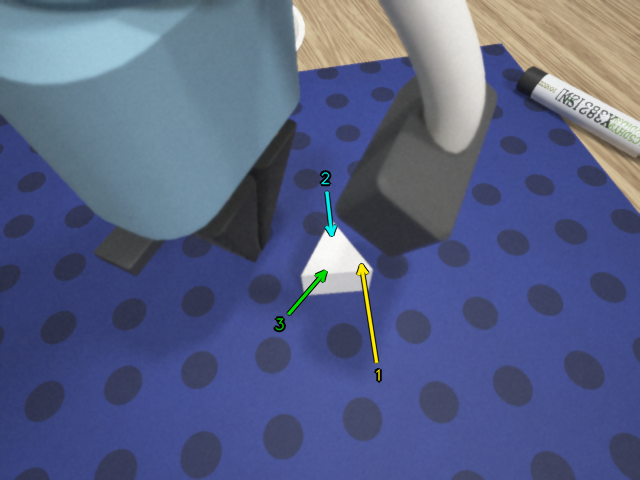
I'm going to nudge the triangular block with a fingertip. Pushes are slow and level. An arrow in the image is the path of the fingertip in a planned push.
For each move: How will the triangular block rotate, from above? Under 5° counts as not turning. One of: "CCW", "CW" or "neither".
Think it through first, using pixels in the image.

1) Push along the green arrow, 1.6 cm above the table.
Center of mass: [334, 265]
Path: [289, 313] to [324, 272]
The line of the push goes through the center of mass.
The fingertip meets that side 43° from head-on, so it slides along it, and the force ends up left of the center of mass.
That turns it clockwise.
Answer: CW
